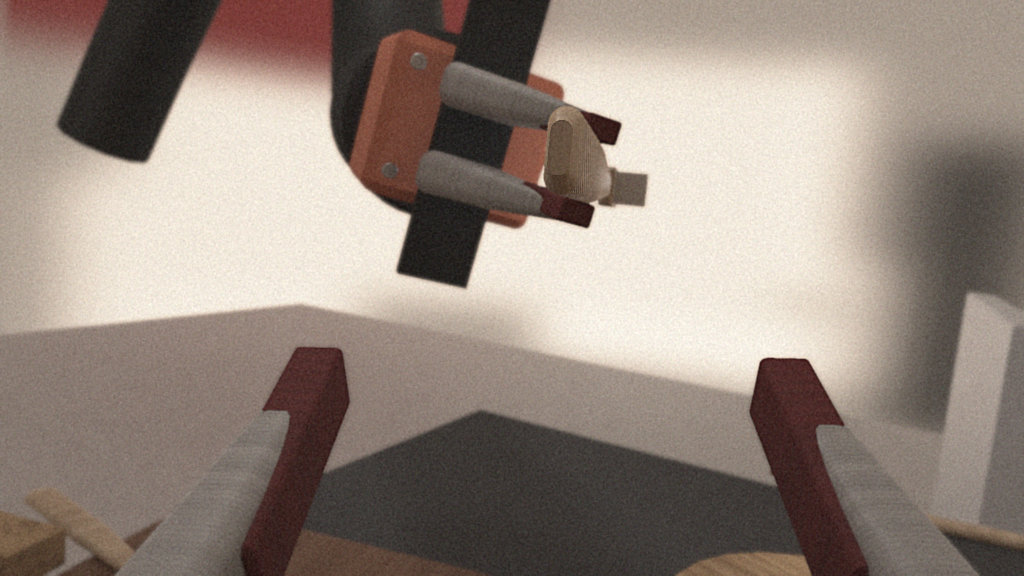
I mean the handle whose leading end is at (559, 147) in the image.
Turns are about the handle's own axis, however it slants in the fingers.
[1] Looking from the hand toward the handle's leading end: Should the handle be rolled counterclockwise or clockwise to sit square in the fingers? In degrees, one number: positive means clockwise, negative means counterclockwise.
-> -12
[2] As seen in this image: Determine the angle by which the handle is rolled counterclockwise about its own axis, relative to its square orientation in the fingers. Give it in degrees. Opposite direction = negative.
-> 12
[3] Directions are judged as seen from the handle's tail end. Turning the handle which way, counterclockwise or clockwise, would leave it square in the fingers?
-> Counterclockwise
